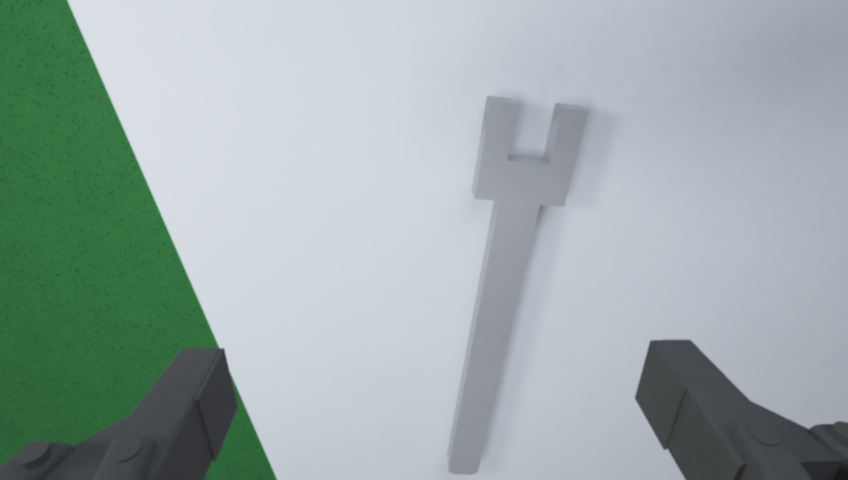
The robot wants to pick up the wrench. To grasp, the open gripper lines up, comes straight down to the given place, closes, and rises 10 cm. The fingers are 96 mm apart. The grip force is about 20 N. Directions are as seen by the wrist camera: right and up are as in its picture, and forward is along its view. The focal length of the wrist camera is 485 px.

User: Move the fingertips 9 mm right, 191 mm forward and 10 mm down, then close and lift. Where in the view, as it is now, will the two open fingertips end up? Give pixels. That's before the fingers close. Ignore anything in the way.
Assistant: [367, 306] and [520, 304]

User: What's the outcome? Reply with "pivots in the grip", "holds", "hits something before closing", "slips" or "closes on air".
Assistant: holds

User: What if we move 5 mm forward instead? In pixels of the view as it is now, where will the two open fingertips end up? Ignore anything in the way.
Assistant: [239, 372] and [632, 364]
